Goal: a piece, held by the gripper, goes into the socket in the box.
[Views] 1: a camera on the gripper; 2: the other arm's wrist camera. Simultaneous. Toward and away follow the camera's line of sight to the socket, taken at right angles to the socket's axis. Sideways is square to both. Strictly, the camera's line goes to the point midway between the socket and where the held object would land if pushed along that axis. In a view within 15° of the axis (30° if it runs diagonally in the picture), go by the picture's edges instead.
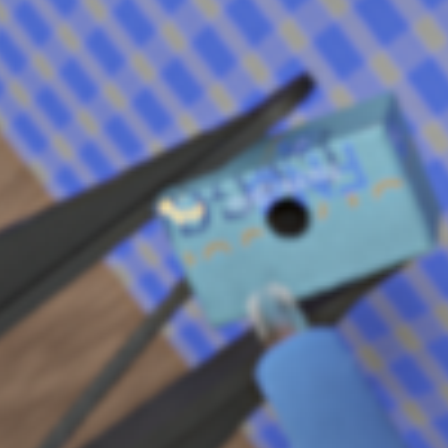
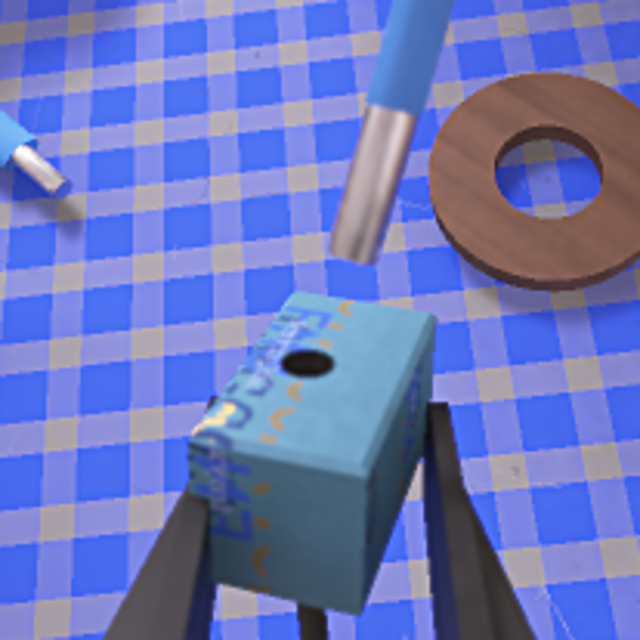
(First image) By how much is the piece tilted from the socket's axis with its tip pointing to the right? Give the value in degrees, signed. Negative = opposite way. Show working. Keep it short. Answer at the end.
Tip at [269, 304]
30 mm back along its center line: [339, 429]
If it were straight, that would be at [222, 427]
The difference has a component of 109.4 px to the right
At about 10.73 px/mm, that's 109.4 / 10.73 = 10.2 mm
Its rear end leans asin(10.2 / 30) = 20° that way, so its tip points to the left
Answer: -20
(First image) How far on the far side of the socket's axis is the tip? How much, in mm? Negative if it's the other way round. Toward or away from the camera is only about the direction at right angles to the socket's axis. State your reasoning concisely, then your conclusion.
The first image: tip at [269, 304], socket at [288, 218]
The second image: tip at [351, 257], socket at [307, 363]
Let g be the gap along the axis, d the offset away from the first image's camera, and s the offset to the right in the first image
s ≈ 1.7 mm
In the first image it looks 9.5 mm out along the axis: 0.36 g + 0.93 d - 0.01 s = 9.5
In the second image it looks 9.5 mm out along the axis: 0.85 g - 0.46 d + 0.25 s = 9.5
Solving: g = 13.4 mm, d = 5.0 mm
Answer: 5.0
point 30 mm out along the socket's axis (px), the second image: [312, 69]
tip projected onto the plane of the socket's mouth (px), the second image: [347, 384]
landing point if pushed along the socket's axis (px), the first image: [286, 260]
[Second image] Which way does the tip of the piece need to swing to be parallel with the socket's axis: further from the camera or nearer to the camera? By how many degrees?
15 deg further
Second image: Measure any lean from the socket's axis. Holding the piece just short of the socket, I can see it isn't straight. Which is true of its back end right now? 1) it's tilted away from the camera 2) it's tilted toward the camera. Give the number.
1
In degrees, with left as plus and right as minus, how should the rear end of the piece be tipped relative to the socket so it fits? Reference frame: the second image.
+14°
